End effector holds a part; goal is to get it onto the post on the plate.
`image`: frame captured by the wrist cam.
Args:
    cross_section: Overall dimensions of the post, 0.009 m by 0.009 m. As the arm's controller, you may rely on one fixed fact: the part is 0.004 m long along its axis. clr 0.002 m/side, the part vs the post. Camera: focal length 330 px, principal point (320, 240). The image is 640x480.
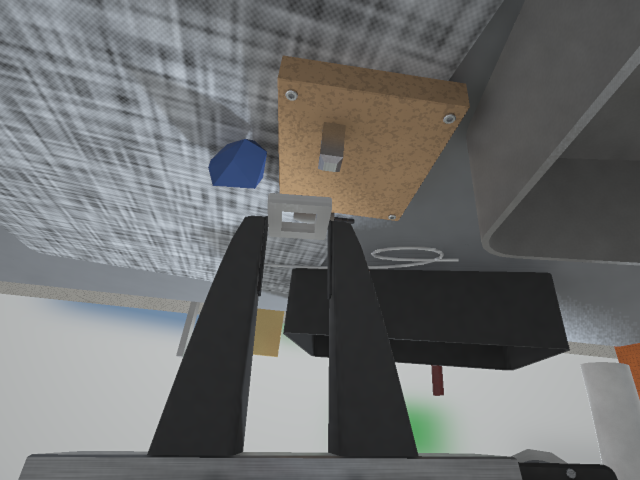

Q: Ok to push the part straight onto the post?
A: Not yet. Swing the part's rear end 4° left and 4° away from the camera, pivoting on its leading end. Shift the part 9.7 mm right and 5.1 mm towards the camera. Then guide it straight on.
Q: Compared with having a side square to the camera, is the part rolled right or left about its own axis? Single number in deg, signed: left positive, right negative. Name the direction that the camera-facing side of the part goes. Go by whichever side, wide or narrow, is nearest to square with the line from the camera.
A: -1
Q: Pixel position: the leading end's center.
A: (298, 213)
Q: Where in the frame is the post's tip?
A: (329, 167)
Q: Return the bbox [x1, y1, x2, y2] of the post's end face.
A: [322, 162, 337, 172]
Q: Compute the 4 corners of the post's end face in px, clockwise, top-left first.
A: (324, 162), (337, 163), (335, 172), (322, 170)
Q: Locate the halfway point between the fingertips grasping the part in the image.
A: (298, 221)
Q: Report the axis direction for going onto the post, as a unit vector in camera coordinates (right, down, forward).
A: [0.09, -0.89, 0.45]
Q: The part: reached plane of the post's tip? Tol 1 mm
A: No
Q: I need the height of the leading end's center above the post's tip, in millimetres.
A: 19.6 mm
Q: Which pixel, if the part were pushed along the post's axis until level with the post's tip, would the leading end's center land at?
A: (304, 172)
